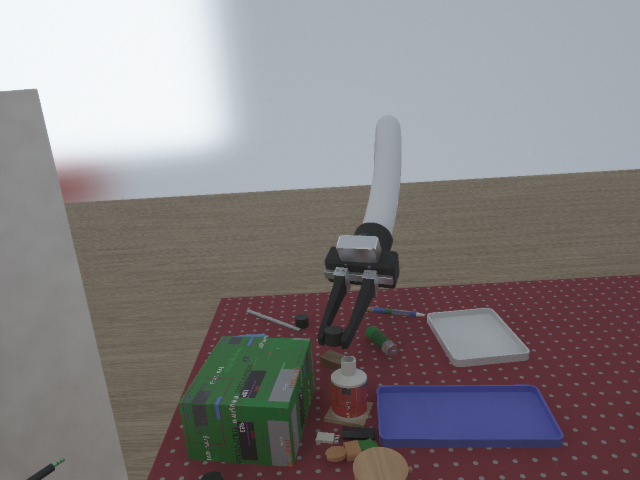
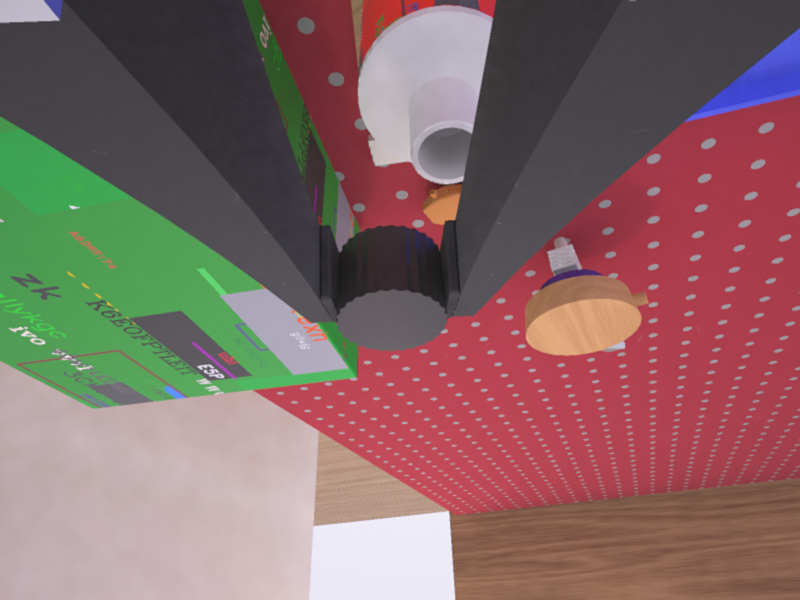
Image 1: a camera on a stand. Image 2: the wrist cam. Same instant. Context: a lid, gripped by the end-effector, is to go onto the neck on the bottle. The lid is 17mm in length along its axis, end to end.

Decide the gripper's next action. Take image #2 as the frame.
Move the lid 15.6 mm right and 8.8 mm toward the camera. Then guide it straight on.
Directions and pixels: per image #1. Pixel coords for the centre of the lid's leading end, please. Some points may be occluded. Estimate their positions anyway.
x=334, y=342
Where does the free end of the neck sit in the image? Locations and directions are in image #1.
x=348, y=359
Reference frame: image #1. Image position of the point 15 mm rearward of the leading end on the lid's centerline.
x=333, y=331
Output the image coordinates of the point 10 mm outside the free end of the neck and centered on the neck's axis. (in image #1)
x=348, y=351
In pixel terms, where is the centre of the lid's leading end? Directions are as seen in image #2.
x=390, y=260
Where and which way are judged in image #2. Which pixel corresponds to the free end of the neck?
x=449, y=154
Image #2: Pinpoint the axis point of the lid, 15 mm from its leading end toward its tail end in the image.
x=391, y=314
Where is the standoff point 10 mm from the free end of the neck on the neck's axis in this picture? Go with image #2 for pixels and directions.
x=452, y=181
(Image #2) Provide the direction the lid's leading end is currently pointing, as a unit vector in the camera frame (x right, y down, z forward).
[-0.04, -0.82, 0.58]
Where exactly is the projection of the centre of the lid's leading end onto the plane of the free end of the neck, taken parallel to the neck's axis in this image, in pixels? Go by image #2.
x=389, y=187
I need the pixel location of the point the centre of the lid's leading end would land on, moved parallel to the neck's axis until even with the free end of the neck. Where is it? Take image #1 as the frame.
x=334, y=361
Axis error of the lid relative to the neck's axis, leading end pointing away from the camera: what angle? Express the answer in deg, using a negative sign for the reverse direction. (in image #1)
+2
